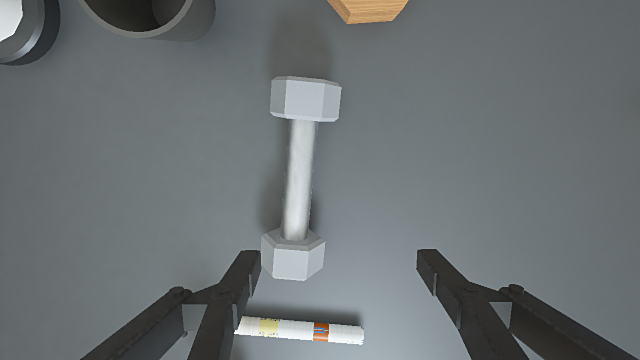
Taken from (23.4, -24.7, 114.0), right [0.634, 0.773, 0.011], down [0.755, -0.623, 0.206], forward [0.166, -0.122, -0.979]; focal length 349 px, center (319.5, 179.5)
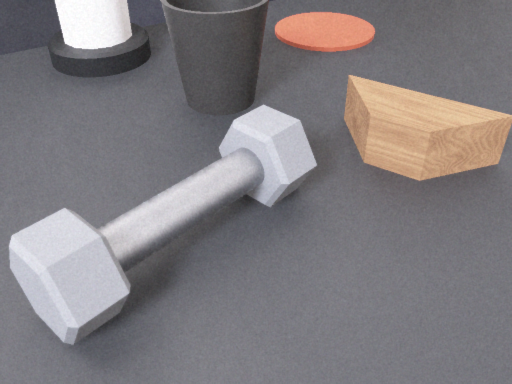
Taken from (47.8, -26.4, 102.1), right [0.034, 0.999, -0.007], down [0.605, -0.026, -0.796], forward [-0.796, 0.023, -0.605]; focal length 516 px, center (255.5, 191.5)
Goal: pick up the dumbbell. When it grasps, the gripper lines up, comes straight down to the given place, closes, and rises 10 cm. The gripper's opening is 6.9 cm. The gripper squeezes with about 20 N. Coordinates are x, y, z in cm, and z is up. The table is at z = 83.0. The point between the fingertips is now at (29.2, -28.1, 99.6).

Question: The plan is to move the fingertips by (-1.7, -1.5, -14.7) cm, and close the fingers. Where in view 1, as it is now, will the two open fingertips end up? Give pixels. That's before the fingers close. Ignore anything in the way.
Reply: (260, 181) and (341, 181)

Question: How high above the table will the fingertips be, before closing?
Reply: 1.9 cm

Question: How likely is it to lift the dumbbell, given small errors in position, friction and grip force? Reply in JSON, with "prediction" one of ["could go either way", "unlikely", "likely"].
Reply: {"prediction": "likely"}

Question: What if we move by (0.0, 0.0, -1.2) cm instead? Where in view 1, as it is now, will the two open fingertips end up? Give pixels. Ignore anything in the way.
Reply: (265, 249) and (409, 248)

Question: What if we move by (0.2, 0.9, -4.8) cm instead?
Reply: (288, 217) and (408, 216)

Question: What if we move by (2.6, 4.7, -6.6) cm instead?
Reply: (361, 200) and (471, 199)
